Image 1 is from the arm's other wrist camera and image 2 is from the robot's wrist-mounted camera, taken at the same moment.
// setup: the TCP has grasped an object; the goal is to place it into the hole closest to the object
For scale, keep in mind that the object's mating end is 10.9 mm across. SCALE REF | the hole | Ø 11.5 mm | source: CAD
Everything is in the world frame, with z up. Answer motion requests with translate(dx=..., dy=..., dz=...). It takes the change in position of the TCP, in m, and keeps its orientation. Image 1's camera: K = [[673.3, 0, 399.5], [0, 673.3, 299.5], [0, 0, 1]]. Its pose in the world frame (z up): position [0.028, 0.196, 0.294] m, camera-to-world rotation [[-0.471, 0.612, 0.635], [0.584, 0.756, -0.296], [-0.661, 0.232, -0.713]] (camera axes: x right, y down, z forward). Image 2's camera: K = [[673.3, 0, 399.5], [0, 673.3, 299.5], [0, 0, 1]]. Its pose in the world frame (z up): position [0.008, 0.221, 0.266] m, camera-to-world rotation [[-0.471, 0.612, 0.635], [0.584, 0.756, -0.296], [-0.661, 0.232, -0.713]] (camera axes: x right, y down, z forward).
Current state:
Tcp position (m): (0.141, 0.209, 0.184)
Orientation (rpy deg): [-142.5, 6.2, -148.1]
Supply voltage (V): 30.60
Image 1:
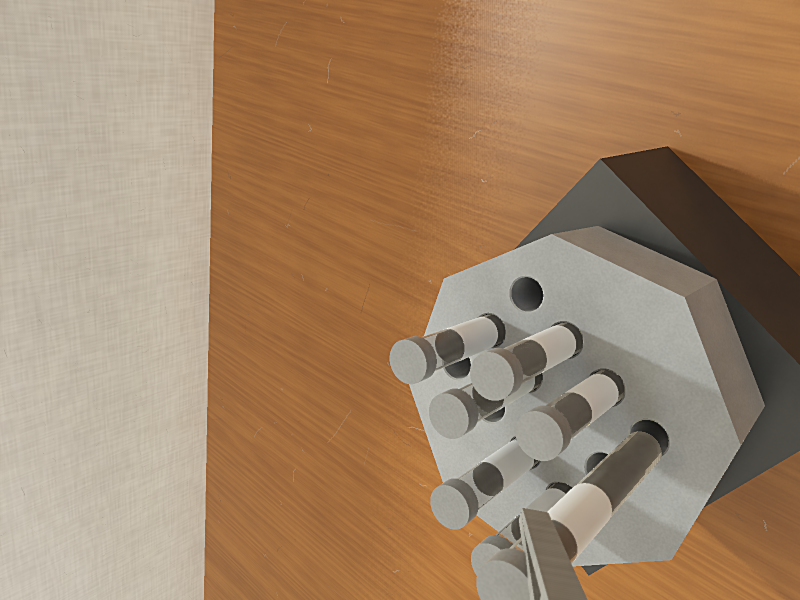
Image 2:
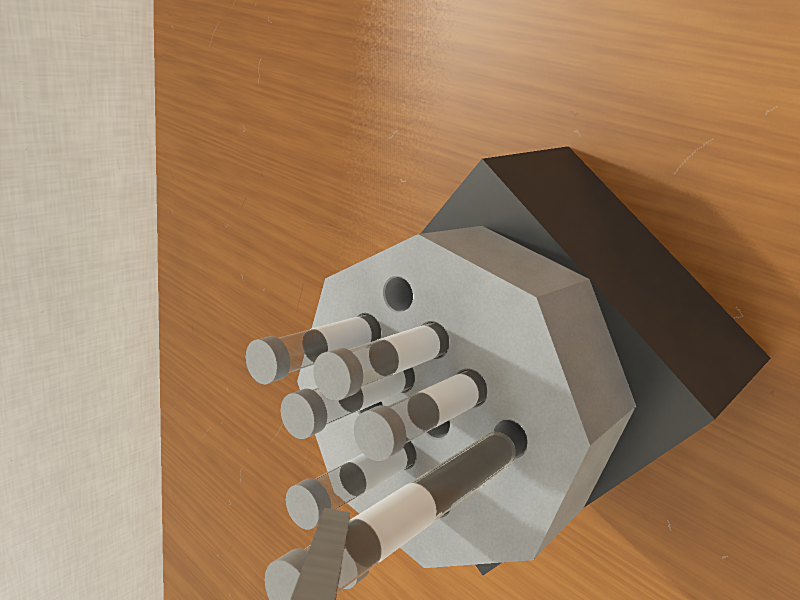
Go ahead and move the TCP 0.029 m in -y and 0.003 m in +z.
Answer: translate(dx=0.000, dy=-0.029, dz=0.003)
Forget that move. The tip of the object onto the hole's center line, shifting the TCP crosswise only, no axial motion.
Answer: translate(dx=0.000, dy=-0.001, dz=0.000)
